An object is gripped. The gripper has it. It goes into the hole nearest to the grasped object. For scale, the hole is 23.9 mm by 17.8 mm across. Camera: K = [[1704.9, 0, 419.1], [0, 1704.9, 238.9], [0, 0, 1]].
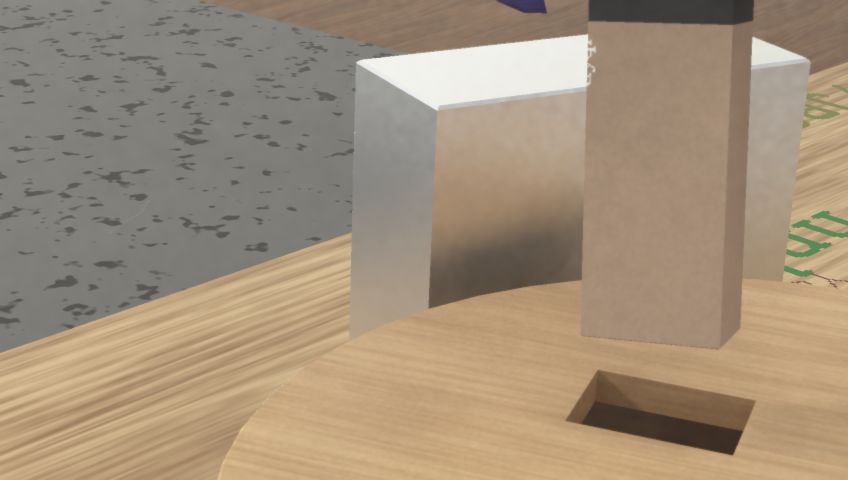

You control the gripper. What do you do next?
Swing the object's top 4° right and 12° towards the camera, pivoting on its leading end. Turn it 2° counterclockwise, as seen from its top. Shift the object 8.6 mm away from the camera. Then slide it straight in.

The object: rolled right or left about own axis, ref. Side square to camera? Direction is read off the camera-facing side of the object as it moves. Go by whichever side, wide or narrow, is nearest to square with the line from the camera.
left

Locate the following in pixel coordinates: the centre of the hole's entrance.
[662, 410]

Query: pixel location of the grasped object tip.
[661, 332]

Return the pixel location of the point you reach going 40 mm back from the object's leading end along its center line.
[671, 35]

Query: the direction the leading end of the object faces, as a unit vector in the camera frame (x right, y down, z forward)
[-0.01, 0.98, 0.17]

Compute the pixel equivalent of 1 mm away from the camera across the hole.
3.2

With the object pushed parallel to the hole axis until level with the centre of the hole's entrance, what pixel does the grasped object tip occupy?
[650, 437]
